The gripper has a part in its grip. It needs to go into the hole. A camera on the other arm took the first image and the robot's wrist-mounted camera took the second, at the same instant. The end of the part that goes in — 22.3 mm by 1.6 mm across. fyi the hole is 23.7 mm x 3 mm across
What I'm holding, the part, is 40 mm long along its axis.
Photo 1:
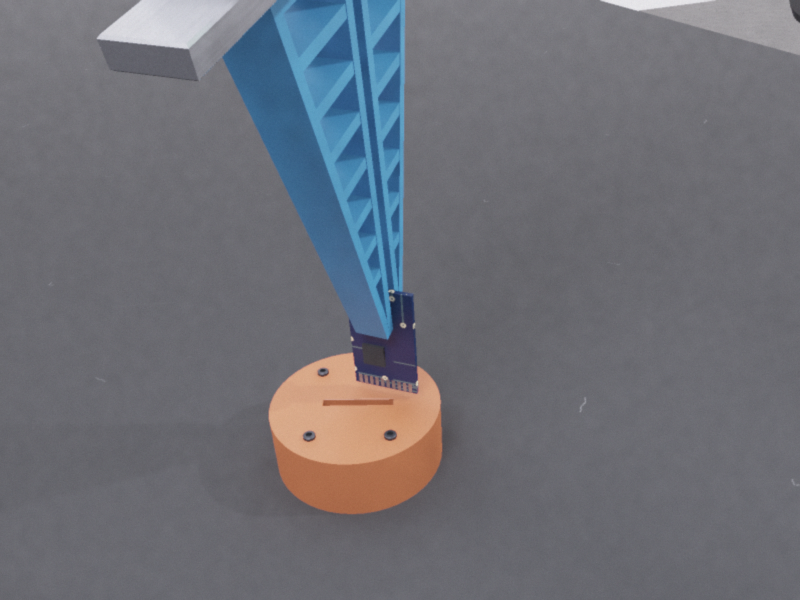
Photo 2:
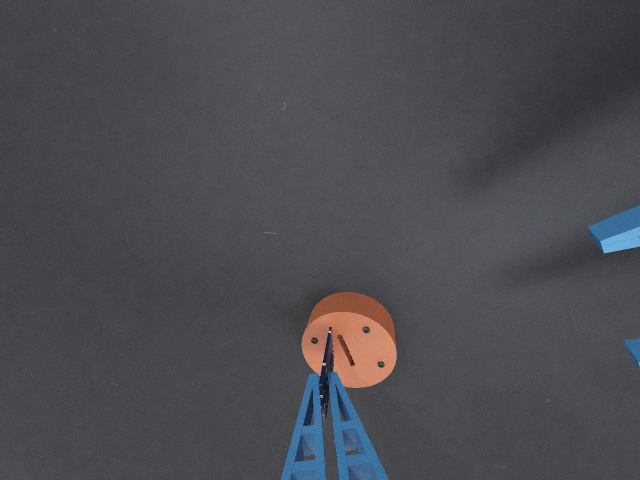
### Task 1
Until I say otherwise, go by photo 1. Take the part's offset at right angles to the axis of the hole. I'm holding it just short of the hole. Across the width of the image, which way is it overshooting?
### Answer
To the right.
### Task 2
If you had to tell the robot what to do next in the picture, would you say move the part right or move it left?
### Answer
I'd say move it left.
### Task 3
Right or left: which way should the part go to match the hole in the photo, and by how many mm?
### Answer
Left, 10.3 mm
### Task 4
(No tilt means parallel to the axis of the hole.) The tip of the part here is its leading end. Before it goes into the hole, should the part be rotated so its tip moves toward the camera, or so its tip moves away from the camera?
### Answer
It should be rotated so its tip moves toward the camera.
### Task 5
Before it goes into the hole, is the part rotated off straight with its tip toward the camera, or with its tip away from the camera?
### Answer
It's rotated with its tip away from the camera.
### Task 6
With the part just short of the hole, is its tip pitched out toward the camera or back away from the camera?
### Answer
Back away from the camera
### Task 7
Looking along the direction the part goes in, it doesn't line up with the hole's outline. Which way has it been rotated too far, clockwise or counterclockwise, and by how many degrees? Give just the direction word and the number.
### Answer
clockwise 19
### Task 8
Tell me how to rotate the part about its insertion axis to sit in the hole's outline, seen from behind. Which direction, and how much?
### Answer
Counterclockwise, 19 degrees
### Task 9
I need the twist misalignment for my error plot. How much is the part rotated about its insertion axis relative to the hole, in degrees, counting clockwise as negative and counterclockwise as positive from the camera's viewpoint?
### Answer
-19°
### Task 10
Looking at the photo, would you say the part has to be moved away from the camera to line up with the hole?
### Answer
No
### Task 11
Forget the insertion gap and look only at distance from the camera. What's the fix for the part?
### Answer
Move it toward the camera.
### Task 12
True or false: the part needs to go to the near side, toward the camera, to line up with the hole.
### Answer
True
